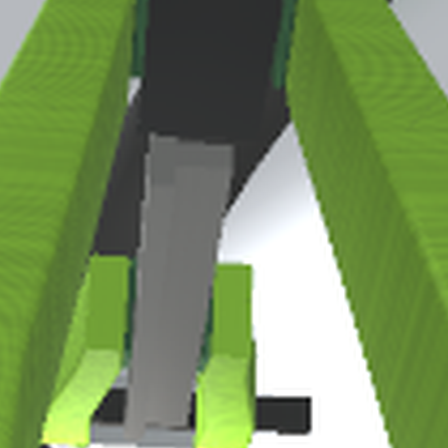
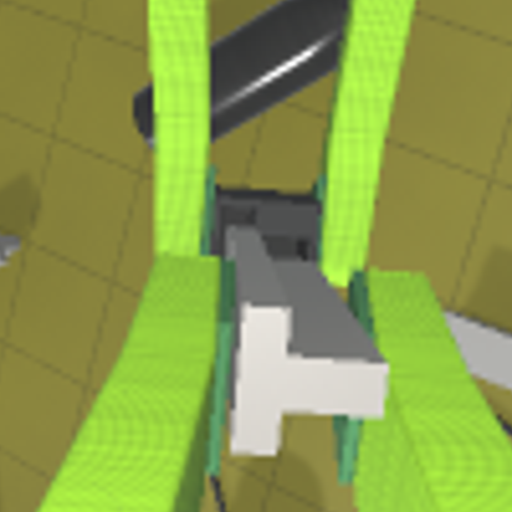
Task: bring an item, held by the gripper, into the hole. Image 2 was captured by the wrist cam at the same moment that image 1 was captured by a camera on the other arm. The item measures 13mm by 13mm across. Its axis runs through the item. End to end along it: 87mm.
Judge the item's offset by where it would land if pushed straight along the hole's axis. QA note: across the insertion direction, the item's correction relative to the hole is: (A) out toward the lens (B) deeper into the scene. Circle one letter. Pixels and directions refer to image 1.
A

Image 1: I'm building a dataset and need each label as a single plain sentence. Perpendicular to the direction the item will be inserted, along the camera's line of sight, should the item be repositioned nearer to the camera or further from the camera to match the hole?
It should be repositioned nearer to the camera.
